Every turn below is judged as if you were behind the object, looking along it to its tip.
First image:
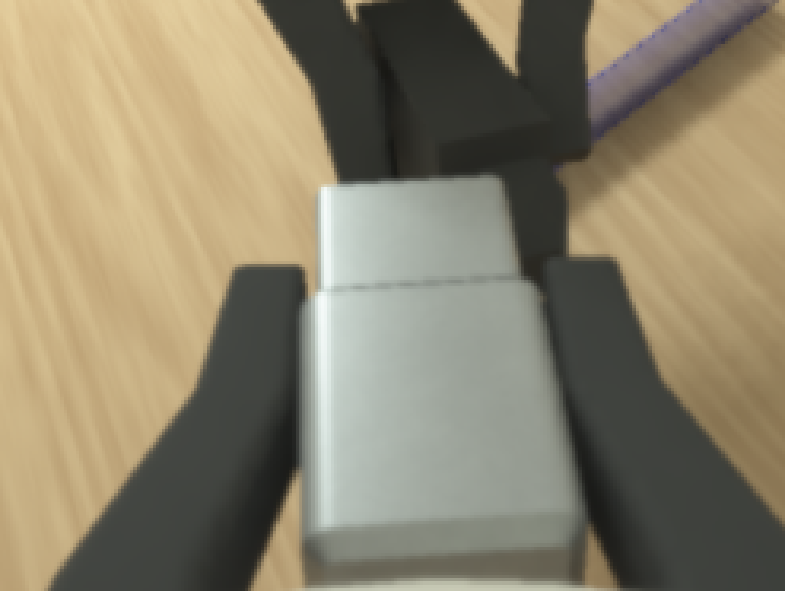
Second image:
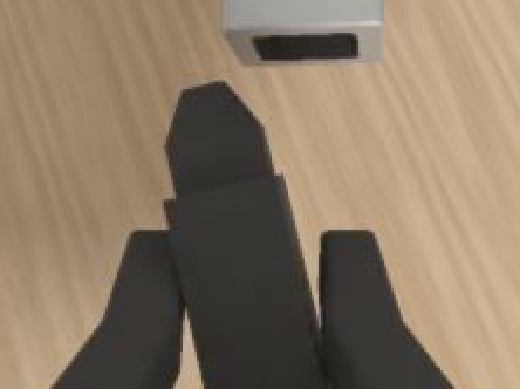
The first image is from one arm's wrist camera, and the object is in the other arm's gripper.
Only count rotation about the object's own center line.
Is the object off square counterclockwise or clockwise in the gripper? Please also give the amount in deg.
5 deg counterclockwise
